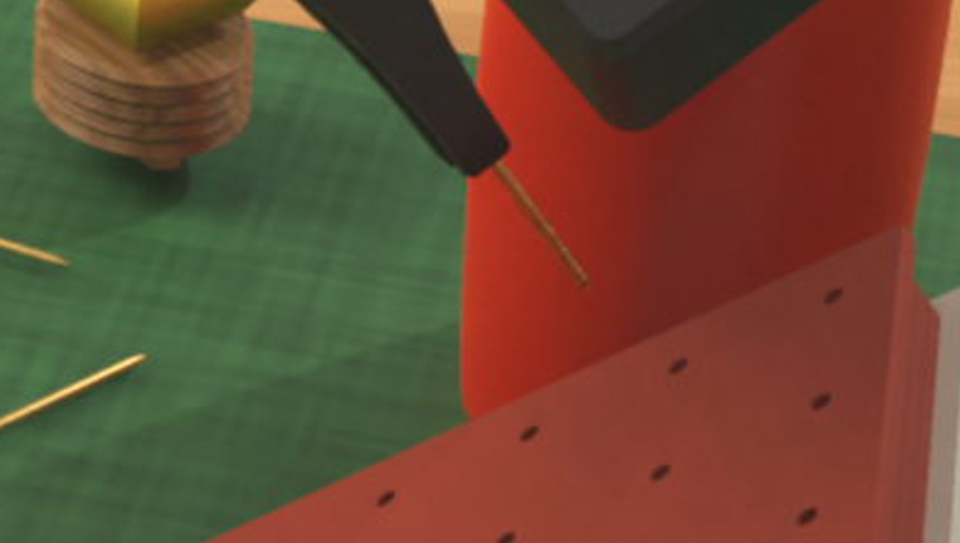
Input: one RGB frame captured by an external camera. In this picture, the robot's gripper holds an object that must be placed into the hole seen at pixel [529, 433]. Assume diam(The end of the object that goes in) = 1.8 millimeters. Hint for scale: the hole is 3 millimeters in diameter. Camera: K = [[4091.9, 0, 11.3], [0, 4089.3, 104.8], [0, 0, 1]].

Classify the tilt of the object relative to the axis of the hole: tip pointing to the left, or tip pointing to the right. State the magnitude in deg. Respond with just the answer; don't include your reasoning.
0°
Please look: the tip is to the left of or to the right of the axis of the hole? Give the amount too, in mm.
right, 17.8 mm
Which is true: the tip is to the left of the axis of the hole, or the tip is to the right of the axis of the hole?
right
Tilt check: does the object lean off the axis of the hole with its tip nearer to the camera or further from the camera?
further
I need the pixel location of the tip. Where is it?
[589, 292]
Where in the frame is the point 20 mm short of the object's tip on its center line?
[512, 186]
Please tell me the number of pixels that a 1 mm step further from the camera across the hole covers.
3.3
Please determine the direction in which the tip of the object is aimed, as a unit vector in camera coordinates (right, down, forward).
[0.57, 0.71, 0.42]
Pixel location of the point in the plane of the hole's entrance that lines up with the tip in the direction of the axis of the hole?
[632, 349]
